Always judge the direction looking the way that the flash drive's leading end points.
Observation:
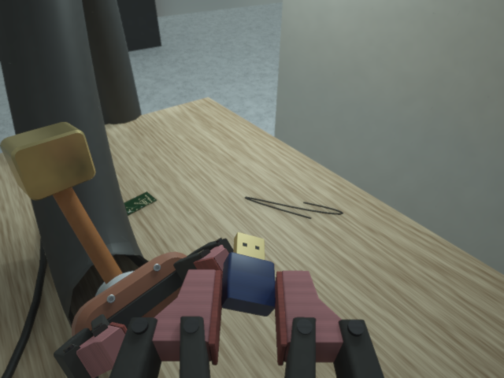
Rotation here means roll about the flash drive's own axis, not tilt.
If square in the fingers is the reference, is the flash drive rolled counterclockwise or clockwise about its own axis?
Clockwise

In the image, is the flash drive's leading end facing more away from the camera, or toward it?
Away

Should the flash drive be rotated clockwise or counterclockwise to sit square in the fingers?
Counterclockwise
